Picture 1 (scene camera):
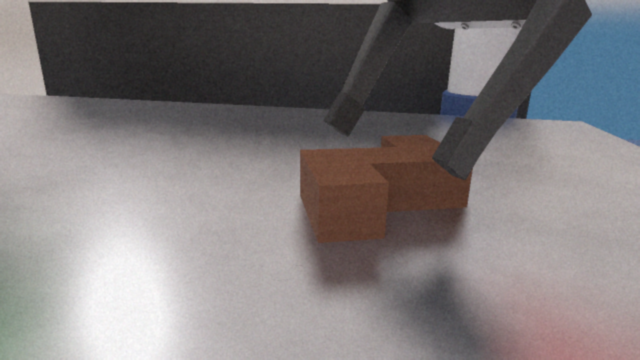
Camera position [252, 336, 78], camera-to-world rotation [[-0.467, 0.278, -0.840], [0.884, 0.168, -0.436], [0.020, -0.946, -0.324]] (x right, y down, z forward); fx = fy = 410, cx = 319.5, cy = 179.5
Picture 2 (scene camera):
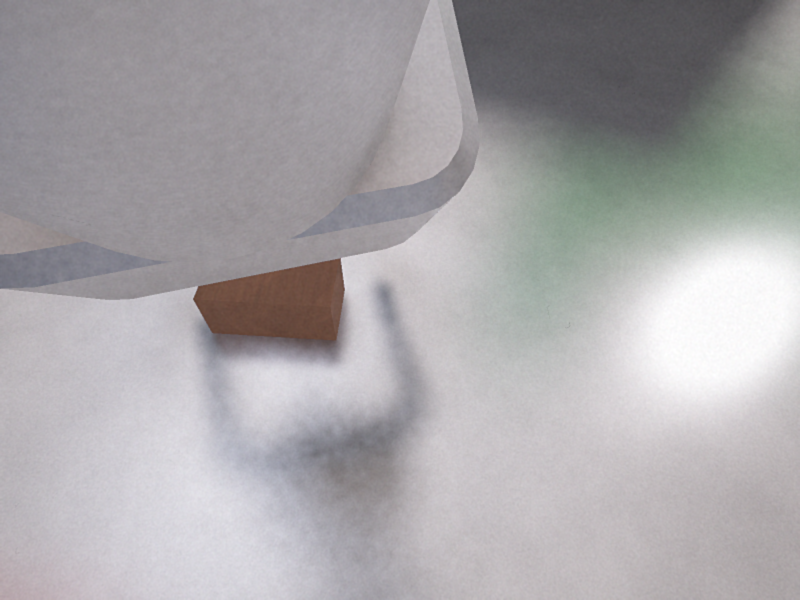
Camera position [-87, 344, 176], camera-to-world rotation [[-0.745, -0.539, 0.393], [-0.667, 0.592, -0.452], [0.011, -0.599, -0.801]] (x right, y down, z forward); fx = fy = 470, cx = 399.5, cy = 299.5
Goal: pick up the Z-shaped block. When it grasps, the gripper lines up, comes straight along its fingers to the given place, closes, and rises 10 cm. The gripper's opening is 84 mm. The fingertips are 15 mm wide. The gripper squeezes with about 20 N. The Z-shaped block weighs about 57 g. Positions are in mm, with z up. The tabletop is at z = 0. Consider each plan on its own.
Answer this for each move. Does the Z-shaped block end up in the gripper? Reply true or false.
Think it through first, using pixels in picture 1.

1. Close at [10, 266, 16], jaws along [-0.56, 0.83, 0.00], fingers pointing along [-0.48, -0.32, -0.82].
Open fingertips: [333, 148] and [466, 147]
Their height above the table: 16 mm
Way in: clear.
The fingers overlap it by 16 mm from their tips.
Width at the pads: 28 mm
Once gripped, the pads press on it head-on.
Weight: about 57 g
Center of mass: [382, 178]
The pads can hold that.
Answer: true

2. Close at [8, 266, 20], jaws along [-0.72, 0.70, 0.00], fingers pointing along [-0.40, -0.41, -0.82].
Open fingertips: [337, 144] and [458, 137]
Their height above the table: 20 mm
Way in: clear.
The fingers overlap it by 11 mm from their tips.
Width at the pads: 28 mm
Once gripped, the pads press on it about 5° from head-on.
Weight: about 57 g
Center of mass: [382, 178]
The pads can hold that.
Answer: true

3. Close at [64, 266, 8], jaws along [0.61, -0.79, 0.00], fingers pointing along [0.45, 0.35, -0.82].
Open fingertips: [286, 188] and [444, 182]
Their height above the table: 8 mm
Way in: a finger hits the Z-shaped block at [439, 142].
Answer: false

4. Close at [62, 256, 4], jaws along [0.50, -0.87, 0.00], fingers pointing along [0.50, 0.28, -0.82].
Open fingertips: [272, 187] and [429, 188]
Their height above the table: 4 mm
Way in: a finger hits the Z-shaped block at [433, 140].
Answer: false

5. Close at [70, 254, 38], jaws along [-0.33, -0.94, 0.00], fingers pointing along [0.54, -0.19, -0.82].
Open fingertips: [289, 114] and [414, 142]
Their height above the table: 38 mm
Way in: clear.
Between the pads: nothing. They close 11 mm short of it.
Answer: false
